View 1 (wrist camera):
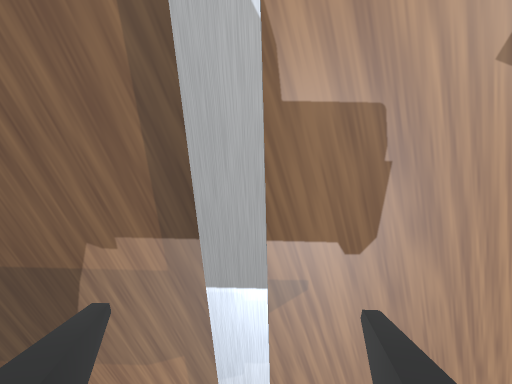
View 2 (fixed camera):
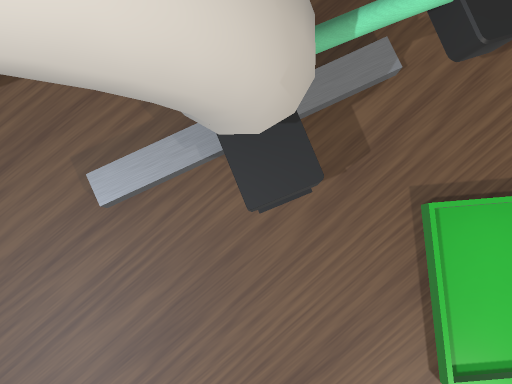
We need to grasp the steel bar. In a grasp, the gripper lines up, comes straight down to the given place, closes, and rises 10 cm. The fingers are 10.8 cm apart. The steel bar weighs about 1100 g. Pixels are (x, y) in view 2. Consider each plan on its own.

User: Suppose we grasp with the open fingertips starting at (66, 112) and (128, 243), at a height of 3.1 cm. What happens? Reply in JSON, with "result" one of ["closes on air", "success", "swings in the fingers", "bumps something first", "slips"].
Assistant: {"result": "closes on air"}

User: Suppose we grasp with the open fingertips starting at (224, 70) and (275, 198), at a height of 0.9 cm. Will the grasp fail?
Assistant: No

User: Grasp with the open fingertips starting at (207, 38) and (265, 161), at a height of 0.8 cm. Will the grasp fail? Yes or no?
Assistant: No

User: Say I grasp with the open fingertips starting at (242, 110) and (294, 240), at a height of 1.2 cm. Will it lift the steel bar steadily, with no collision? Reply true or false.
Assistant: false

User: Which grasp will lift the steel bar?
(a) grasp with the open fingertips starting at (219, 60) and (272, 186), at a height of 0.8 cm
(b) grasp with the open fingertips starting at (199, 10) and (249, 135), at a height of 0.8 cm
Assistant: (a)

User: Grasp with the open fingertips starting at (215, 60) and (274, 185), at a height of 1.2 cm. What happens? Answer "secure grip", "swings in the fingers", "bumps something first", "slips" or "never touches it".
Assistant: secure grip
